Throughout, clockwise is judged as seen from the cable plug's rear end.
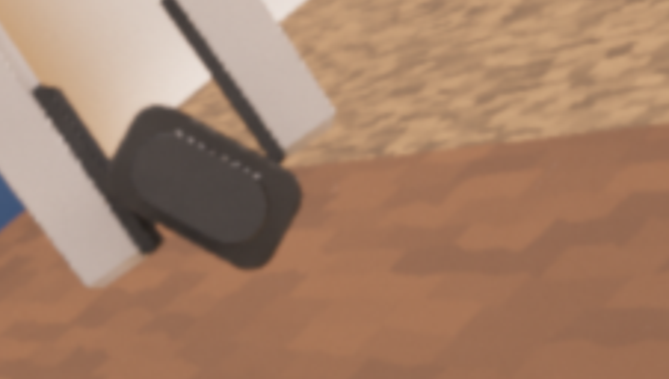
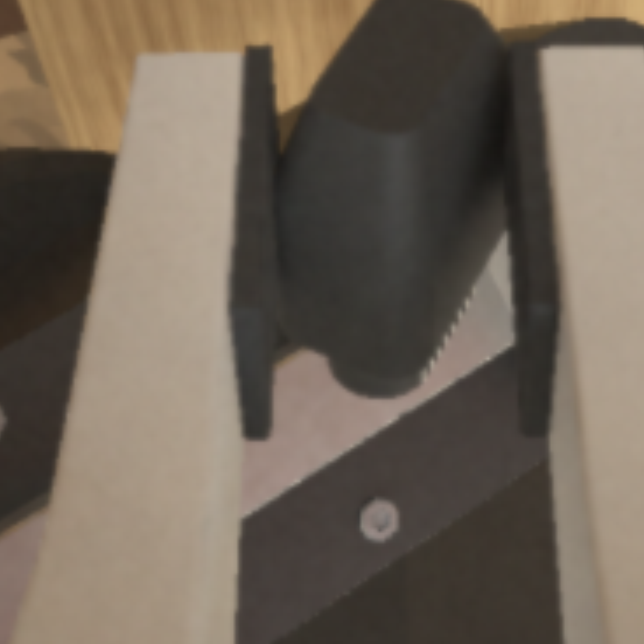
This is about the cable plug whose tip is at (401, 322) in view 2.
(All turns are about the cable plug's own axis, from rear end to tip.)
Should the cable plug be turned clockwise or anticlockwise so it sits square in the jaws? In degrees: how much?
26.2 degrees anticlockwise

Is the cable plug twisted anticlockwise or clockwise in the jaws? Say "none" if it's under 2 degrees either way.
Clockwise

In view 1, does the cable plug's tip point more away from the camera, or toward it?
Toward
